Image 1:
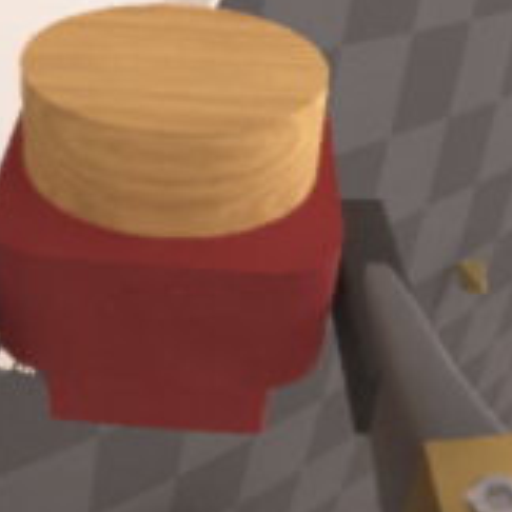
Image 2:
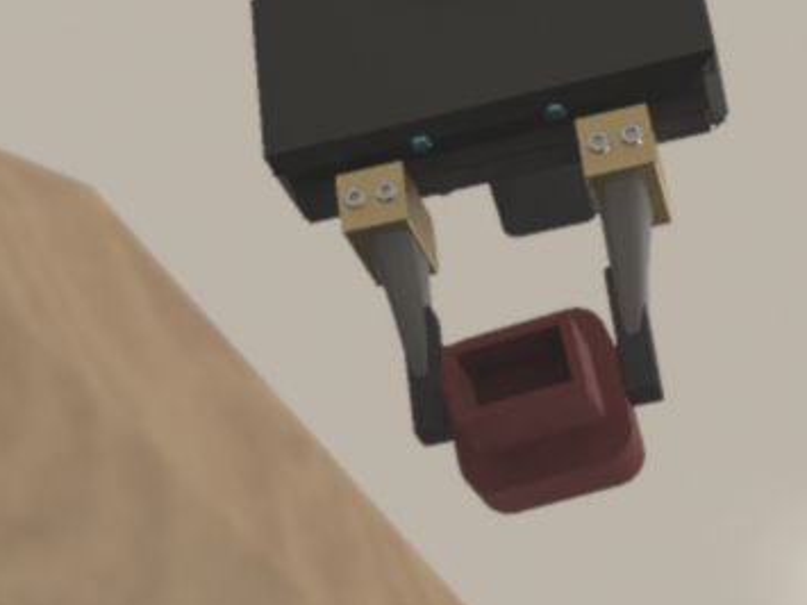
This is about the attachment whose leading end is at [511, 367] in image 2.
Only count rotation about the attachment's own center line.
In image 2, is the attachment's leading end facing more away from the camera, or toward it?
toward
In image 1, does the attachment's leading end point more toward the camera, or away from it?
away
